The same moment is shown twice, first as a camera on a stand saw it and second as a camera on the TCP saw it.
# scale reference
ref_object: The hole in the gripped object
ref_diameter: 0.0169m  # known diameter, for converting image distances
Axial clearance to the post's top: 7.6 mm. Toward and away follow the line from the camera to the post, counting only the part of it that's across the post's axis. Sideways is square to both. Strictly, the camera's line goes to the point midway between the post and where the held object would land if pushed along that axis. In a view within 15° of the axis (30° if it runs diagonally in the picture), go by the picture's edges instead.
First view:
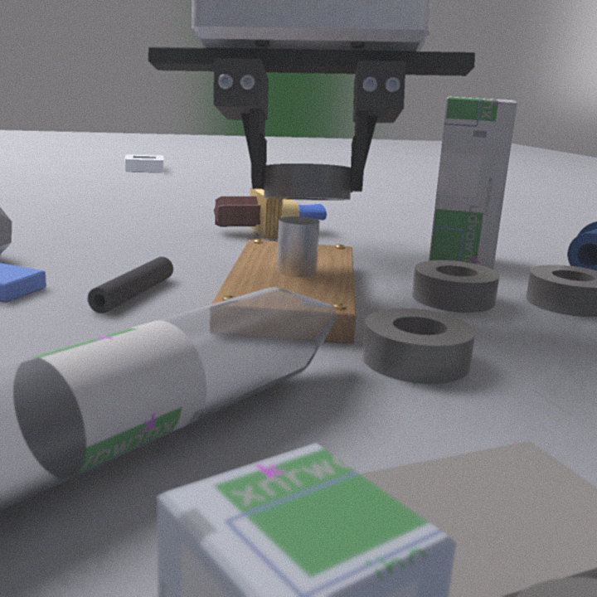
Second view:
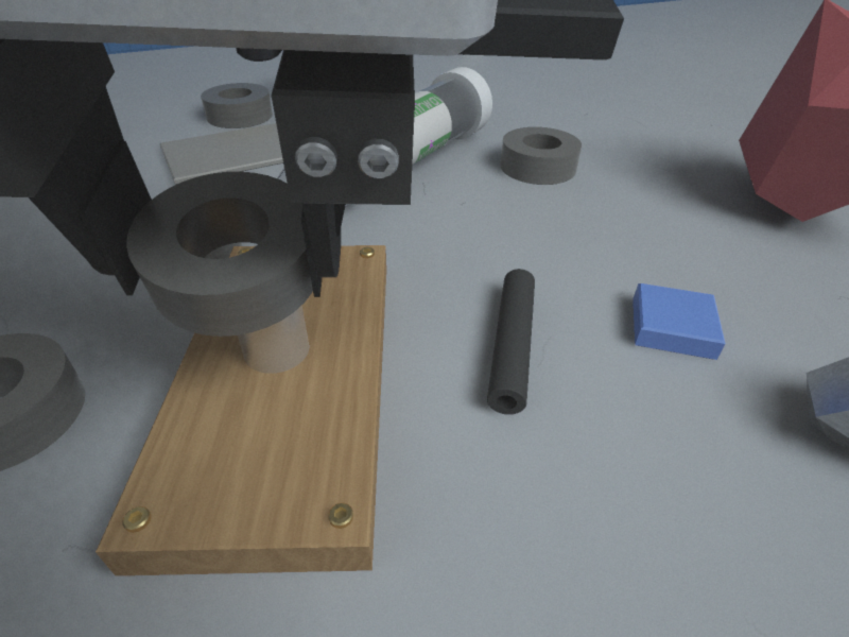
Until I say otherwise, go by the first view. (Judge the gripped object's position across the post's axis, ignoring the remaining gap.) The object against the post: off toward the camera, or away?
away
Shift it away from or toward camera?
Toward
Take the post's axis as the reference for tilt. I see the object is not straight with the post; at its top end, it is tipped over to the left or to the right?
It is tipped to the left.
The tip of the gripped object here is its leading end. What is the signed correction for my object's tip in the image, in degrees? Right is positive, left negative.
-2°
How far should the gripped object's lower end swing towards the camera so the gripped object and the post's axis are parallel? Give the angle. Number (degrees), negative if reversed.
-12
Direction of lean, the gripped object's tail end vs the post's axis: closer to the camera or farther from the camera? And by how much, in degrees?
Farther, 12°
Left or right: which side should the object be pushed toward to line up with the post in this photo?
left
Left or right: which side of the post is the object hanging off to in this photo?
right
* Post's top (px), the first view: (299, 220)
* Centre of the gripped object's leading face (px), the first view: (307, 198)
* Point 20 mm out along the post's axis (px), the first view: (302, 168)
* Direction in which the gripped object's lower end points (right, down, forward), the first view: [-0.03, 0.99, 0.10]
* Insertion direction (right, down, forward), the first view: [-0.05, 0.95, 0.30]
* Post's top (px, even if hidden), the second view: (261, 284)
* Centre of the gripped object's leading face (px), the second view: (237, 271)
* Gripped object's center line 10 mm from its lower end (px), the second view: (226, 235)
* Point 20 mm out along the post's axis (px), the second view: (242, 203)
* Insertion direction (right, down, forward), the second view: [-0.01, 0.76, 0.65]
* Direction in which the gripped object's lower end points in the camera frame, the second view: [-0.05, 0.62, 0.79]
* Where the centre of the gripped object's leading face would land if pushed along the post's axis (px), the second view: (245, 299)
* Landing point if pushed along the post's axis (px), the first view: (306, 218)
